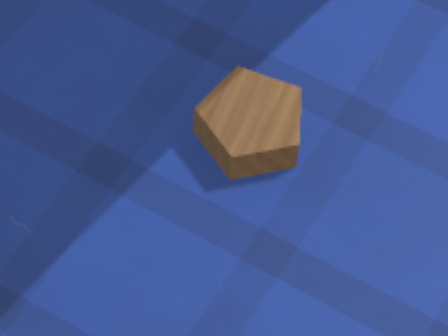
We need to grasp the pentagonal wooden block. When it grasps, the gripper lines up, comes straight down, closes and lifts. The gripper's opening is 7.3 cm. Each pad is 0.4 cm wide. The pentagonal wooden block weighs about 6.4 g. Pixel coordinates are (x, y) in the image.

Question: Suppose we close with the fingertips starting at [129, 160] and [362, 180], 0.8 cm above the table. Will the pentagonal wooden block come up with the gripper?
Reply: No
